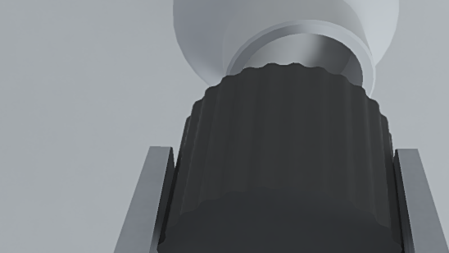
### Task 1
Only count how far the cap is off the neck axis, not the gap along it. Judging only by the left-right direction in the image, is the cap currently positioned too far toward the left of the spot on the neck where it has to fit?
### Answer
Yes
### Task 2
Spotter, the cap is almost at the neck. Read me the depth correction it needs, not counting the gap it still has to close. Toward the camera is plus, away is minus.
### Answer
+1.0 mm
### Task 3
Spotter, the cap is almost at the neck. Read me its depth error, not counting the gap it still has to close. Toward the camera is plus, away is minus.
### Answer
-1.0 mm
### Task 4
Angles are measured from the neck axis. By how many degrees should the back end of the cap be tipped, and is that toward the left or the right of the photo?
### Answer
8°, toward the right.
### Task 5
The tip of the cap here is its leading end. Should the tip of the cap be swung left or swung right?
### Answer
It should be swung left.
